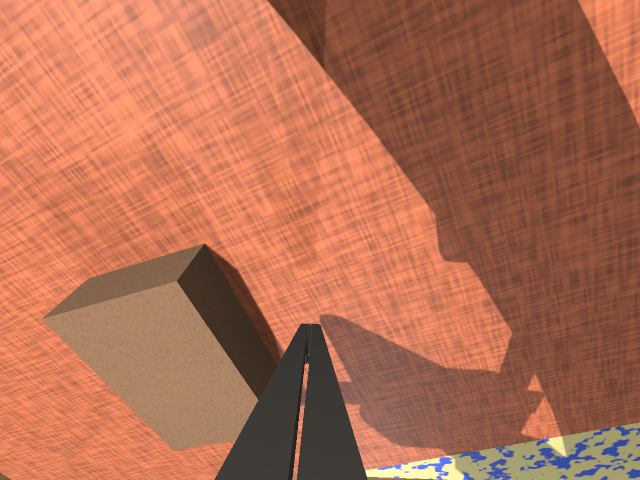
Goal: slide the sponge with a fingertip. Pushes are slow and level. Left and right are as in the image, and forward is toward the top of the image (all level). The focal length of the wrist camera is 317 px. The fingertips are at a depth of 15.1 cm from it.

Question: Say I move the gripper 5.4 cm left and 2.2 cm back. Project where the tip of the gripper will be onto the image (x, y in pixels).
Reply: (206, 354)

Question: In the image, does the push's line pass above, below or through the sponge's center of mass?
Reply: Through it

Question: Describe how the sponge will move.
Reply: It slides along with almost no turn.
